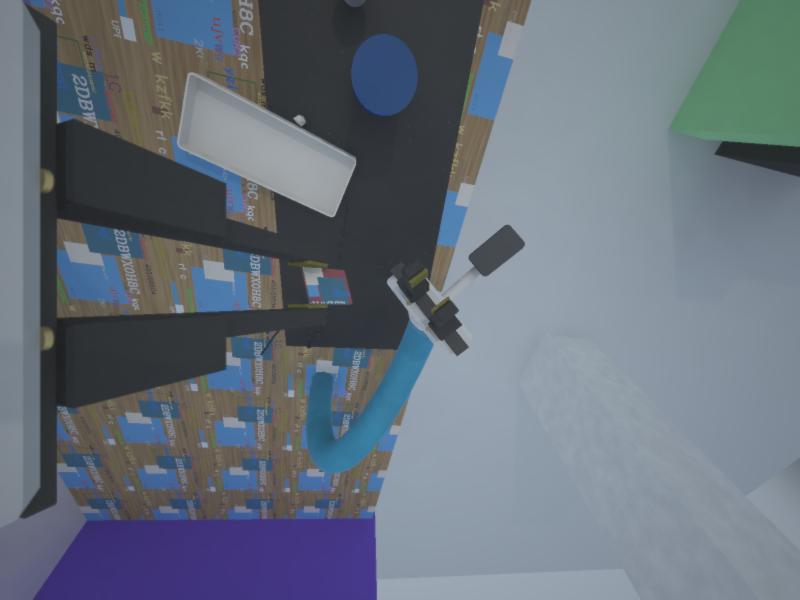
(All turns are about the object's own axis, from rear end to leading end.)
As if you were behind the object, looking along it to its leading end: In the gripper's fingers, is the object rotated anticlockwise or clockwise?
anticlockwise
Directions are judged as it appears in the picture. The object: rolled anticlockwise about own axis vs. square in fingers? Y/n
yes
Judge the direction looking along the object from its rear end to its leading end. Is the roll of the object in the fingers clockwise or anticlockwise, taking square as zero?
anticlockwise
